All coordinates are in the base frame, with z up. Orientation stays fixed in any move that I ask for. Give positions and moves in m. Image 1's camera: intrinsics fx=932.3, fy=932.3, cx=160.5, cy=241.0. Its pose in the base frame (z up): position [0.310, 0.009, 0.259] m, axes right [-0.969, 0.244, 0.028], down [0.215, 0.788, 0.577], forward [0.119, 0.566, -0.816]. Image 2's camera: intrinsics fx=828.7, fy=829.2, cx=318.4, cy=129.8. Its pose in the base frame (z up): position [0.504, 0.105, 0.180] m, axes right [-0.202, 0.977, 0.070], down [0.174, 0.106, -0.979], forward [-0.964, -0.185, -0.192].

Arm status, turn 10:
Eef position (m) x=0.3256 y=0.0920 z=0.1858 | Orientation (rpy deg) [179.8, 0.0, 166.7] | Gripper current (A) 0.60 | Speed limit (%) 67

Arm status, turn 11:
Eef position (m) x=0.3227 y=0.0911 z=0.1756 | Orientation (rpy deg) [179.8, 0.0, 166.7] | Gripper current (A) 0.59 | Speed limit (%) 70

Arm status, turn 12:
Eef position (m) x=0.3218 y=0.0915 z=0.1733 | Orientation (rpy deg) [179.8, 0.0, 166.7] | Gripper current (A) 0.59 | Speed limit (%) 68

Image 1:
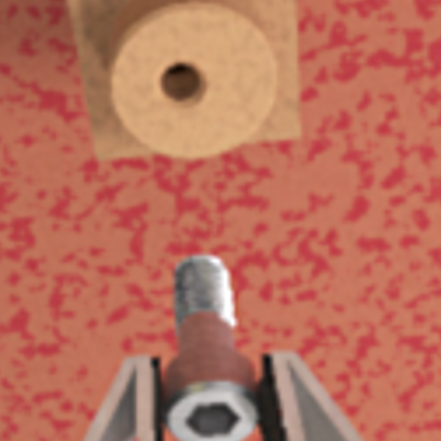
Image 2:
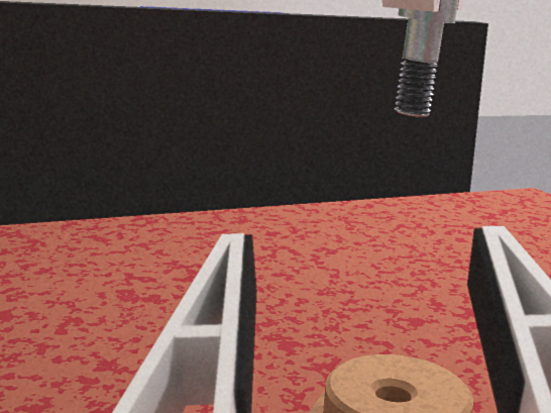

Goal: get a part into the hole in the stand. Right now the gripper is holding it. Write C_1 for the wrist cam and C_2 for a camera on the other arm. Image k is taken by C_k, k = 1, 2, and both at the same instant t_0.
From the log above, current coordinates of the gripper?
x=0.3218 y=0.0915 z=0.1733
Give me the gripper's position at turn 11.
x=0.3227 y=0.0911 z=0.1756
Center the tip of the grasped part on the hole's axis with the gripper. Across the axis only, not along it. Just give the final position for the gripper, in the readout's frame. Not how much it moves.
x=0.3220 y=0.0934 z=0.1733
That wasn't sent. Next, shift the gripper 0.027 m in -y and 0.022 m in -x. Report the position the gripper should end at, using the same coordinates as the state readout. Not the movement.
x=0.2998 y=0.0645 z=0.1733
